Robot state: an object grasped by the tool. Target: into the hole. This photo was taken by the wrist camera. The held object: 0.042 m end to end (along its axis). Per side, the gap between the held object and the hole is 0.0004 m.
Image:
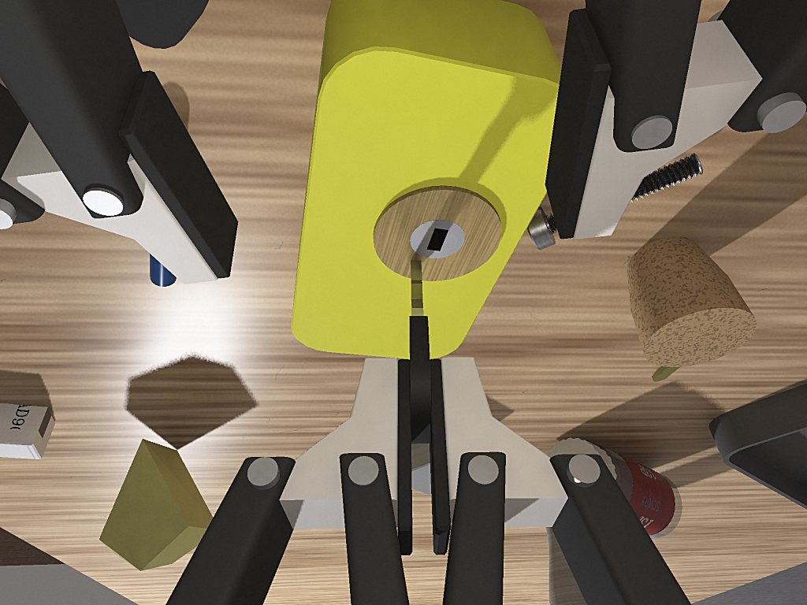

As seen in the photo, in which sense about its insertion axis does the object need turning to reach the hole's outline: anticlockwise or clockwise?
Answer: clockwise
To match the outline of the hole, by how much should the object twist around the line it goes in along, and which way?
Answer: Clockwise, 13.7°.
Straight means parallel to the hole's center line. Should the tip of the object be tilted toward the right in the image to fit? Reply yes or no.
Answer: no
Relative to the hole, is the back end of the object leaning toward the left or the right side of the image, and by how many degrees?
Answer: Toward the left side, 1.9 degrees
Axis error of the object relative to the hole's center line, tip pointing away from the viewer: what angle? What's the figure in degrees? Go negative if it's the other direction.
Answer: 3.8
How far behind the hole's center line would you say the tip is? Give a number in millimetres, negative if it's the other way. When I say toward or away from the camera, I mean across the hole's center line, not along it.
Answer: 6.7
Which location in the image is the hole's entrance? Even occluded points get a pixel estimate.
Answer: (437, 239)
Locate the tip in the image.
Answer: (415, 263)
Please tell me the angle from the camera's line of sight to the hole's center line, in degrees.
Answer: 45.7
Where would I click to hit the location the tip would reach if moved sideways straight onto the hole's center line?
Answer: (437, 240)
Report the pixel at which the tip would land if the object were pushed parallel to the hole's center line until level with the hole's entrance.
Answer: (415, 262)
